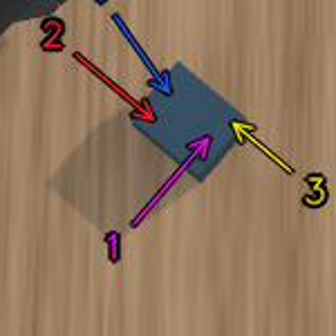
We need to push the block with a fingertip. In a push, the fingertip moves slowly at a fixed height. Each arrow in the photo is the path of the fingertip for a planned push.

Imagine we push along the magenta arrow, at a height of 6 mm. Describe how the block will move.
It slides, and turns counterclockwise by about 45° (seen from above).
